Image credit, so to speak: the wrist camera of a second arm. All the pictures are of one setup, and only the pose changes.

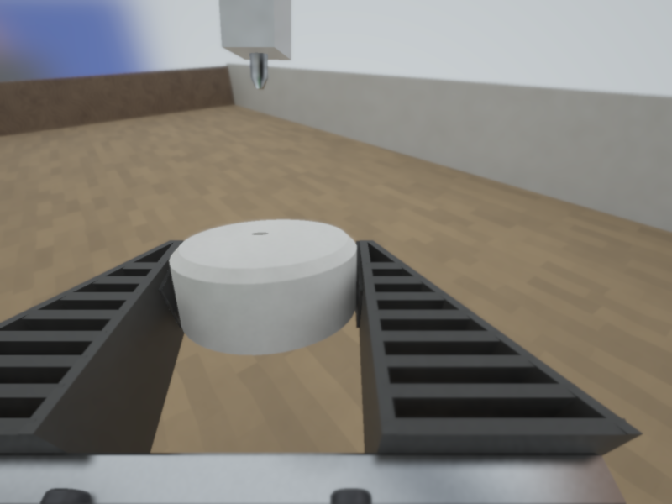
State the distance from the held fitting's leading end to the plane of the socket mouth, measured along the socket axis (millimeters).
30 mm

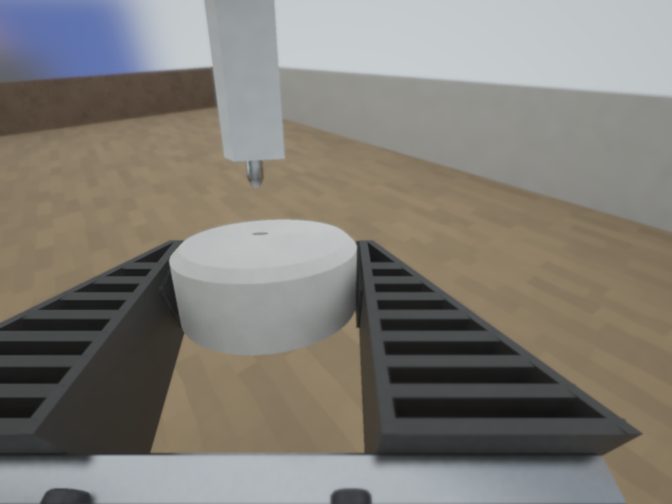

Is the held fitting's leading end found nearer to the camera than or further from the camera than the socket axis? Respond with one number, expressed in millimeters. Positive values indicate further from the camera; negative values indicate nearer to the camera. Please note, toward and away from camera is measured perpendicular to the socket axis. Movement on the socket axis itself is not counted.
-1

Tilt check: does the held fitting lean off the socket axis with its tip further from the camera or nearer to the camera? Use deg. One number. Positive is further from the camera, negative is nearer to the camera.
+3

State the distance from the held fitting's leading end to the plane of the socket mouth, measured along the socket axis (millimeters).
11 mm

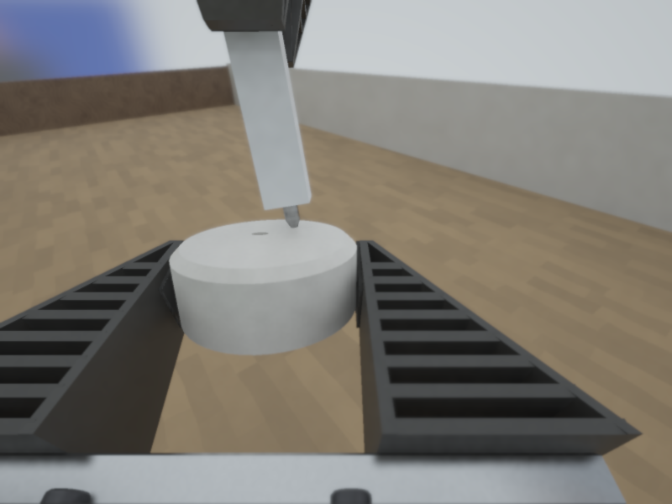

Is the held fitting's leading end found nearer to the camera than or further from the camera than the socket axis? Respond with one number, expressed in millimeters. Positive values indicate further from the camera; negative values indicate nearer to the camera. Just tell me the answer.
+3

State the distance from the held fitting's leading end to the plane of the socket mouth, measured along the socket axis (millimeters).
0 mm

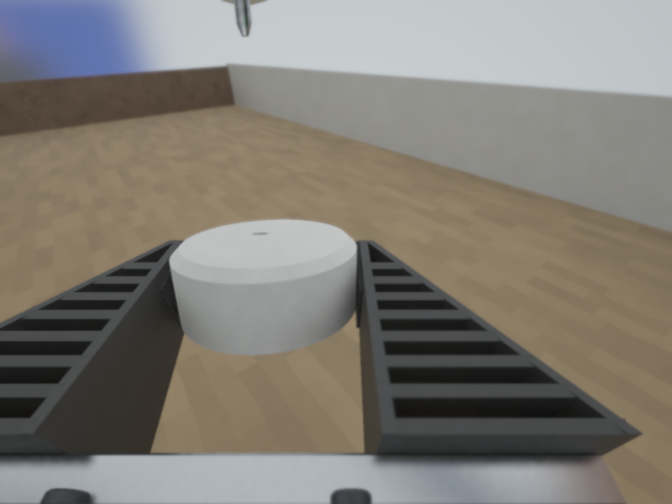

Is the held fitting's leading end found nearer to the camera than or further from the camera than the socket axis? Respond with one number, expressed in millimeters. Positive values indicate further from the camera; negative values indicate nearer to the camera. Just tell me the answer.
-1

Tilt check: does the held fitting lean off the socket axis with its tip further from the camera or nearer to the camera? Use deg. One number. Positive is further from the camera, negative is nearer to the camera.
+4

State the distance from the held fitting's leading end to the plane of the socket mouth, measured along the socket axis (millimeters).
39 mm

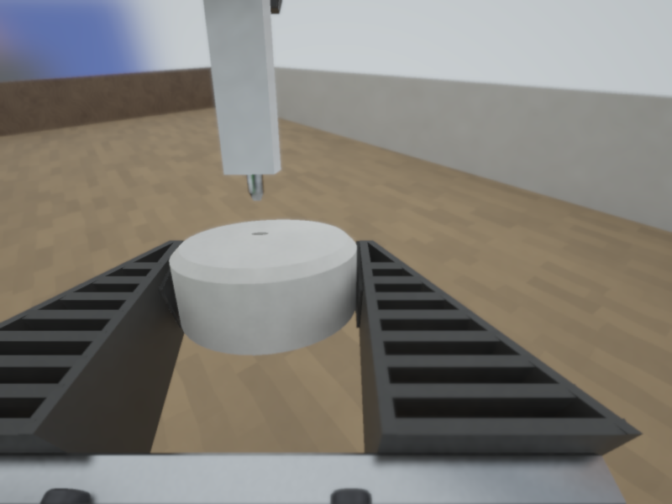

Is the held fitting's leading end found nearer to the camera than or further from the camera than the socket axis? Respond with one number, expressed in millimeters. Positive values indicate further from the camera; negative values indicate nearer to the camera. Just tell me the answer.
0

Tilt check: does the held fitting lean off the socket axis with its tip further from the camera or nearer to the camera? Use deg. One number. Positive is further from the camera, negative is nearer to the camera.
0

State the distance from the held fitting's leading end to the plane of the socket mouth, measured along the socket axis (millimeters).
8 mm

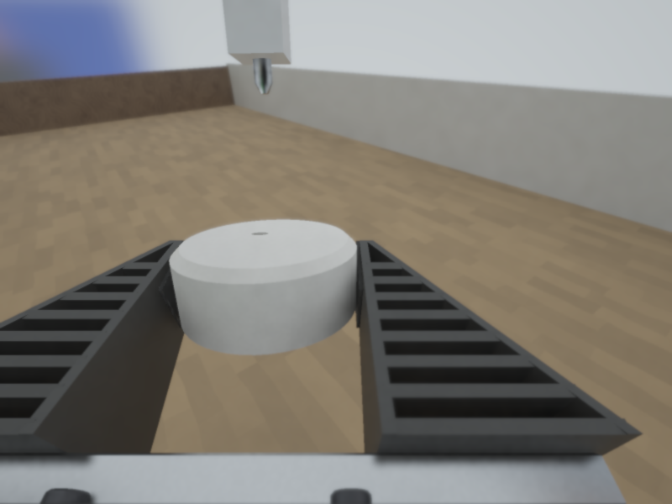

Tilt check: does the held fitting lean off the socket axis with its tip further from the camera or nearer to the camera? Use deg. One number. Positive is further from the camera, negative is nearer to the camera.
0

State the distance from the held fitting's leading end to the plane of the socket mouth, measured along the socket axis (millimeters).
30 mm

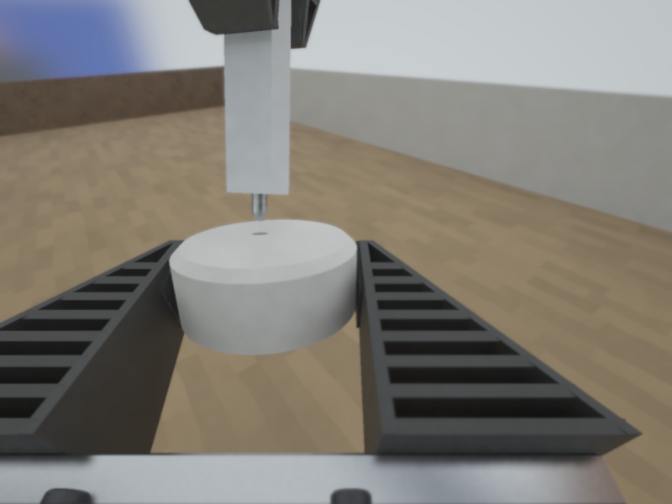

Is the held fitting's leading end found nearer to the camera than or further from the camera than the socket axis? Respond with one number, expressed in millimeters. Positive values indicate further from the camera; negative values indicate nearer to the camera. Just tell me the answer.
0

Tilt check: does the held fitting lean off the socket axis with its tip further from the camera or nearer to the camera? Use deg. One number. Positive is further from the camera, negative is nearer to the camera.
-8

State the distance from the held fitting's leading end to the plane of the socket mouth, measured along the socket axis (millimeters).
3 mm
